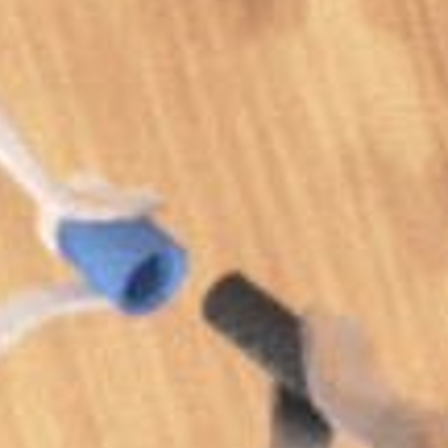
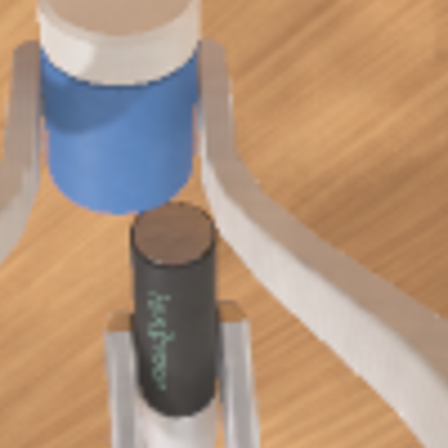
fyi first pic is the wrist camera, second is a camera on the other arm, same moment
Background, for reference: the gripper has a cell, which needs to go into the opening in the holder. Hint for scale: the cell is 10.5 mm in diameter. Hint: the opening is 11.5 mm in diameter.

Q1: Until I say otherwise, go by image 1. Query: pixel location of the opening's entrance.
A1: (154, 280)

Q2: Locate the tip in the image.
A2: (221, 295)

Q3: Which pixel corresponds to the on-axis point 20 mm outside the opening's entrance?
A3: (228, 347)

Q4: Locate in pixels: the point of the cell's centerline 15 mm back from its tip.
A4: (284, 344)

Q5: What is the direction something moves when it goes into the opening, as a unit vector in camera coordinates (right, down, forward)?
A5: [-0.69, -0.61, 0.39]

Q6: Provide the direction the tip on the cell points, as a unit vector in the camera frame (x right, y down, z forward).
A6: [-0.72, -0.57, 0.40]

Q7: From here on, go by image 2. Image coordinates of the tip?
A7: (173, 232)

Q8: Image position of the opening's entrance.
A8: (120, 159)

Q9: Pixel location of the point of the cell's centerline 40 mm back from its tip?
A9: (179, 420)

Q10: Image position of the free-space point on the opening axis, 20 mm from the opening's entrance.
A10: (121, 275)

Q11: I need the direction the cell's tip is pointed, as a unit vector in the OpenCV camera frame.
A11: [-0.03, -0.78, -0.63]

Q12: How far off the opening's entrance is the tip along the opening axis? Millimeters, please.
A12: 13.7 mm

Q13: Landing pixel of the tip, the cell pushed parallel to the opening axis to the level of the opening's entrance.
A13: (175, 150)

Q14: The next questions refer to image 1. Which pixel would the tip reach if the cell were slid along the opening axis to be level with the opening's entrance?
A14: (169, 250)

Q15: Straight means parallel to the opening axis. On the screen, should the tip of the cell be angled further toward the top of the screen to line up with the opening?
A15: Yes

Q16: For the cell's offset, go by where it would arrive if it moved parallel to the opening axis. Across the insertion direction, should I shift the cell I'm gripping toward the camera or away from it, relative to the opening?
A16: I should shift it away from the camera.

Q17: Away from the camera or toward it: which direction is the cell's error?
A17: Toward the camera.

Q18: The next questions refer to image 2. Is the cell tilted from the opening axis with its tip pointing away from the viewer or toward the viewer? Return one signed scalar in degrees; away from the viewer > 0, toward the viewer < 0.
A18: -1

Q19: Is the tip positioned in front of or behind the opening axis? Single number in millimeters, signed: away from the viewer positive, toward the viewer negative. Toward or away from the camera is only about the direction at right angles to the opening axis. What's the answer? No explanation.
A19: 1.3

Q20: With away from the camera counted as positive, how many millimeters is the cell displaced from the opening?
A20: 1.3 mm
